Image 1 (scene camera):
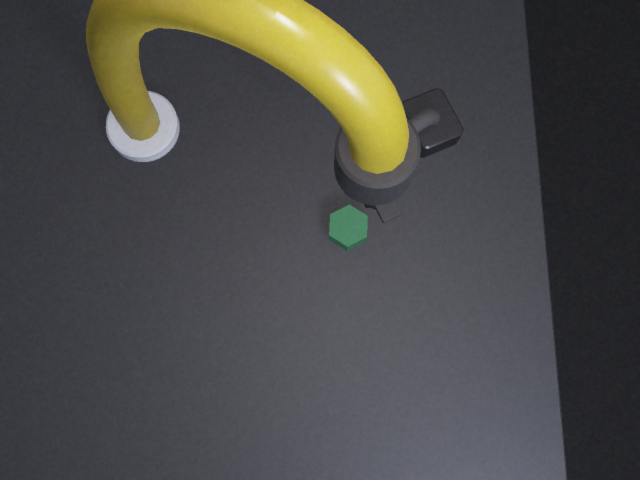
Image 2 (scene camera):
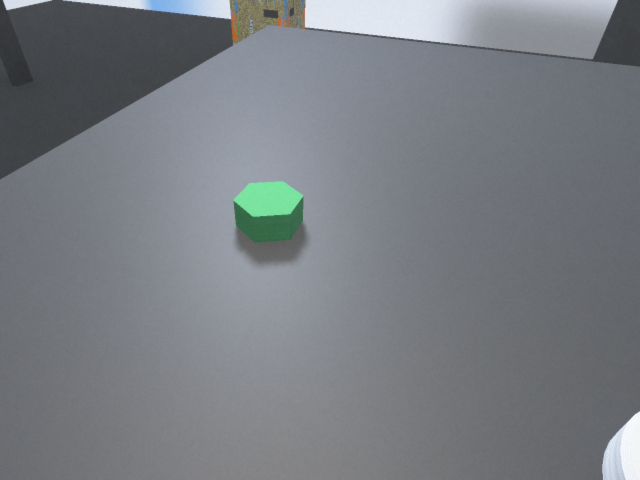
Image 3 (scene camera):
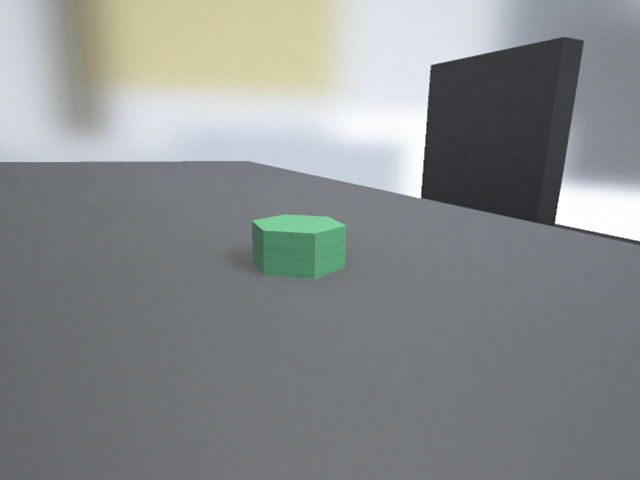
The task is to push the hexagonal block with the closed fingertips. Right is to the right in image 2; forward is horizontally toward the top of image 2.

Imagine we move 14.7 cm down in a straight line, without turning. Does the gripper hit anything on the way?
Yes
